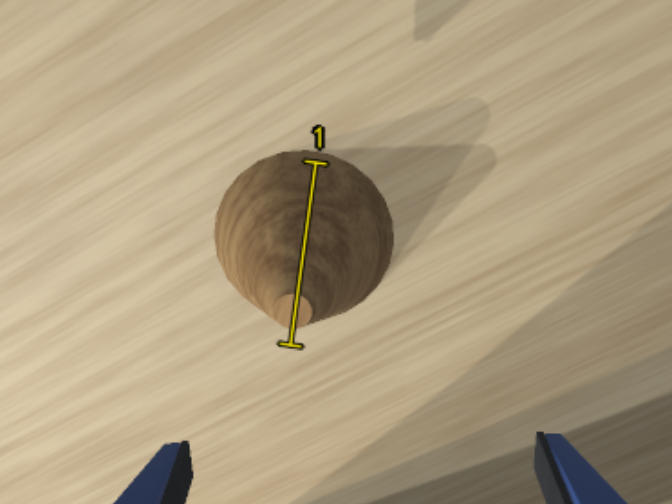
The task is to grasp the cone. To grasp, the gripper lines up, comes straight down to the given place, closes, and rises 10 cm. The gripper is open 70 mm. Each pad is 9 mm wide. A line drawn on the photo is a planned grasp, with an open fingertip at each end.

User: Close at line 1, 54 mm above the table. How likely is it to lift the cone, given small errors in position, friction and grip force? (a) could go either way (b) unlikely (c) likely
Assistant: c
